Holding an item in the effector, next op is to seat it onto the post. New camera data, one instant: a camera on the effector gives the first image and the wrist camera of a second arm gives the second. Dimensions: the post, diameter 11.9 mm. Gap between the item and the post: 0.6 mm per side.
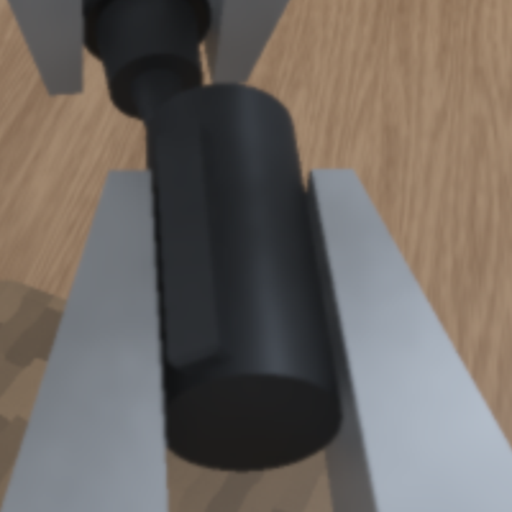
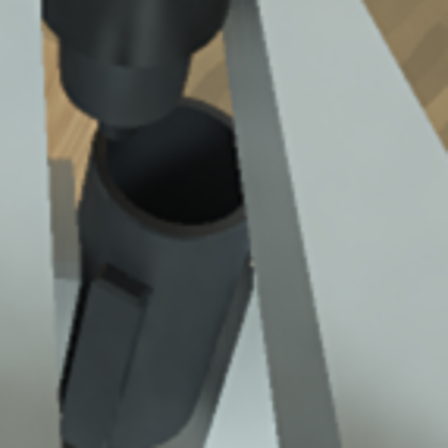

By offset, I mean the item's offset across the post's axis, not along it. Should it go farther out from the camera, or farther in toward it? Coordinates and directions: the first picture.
Farther out from the camera, 1.0 mm.
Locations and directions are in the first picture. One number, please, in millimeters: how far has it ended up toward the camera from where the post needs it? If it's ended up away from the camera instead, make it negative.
+1.0 mm
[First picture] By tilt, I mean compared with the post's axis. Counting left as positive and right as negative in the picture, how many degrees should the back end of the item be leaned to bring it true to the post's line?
-4.4°
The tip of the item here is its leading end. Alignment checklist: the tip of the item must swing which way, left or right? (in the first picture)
left
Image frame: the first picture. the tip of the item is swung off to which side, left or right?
right
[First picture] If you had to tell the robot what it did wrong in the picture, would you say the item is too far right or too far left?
I'd say it's too far right.
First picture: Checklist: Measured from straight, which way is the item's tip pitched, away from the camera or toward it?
The tip is pitched 2.9° away from the camera.
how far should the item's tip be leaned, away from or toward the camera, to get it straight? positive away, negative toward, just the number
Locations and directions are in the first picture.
-2.9°
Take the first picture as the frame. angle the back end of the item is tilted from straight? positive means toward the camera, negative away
+2.9°
